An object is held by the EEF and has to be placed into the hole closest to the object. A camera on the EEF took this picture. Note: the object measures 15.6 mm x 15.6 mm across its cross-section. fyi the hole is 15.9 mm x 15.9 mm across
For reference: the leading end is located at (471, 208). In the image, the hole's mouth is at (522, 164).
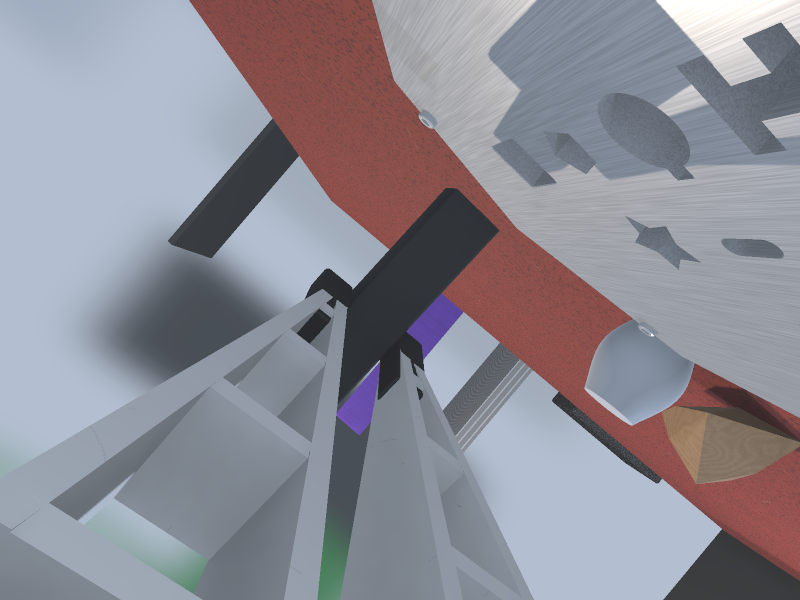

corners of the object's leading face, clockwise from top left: (444, 188), (456, 188), (500, 231), (484, 226)
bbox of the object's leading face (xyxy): [444, 188, 500, 231]
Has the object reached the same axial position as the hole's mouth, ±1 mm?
no
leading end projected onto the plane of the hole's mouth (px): (512, 160)
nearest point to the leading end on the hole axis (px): (481, 213)
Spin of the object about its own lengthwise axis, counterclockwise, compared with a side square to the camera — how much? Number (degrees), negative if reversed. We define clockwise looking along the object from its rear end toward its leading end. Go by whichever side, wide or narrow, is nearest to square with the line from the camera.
-11.4
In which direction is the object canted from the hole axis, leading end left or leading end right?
right
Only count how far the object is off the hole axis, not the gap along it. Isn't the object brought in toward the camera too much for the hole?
No
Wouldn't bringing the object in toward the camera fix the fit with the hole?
Yes
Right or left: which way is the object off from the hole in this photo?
It's off to the left.
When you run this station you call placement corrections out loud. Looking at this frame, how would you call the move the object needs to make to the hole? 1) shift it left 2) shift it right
2
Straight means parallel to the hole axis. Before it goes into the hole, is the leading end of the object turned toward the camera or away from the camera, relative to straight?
toward
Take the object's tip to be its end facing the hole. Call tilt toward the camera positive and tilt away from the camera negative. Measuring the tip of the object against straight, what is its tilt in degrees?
+4.6°
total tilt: 5.2°
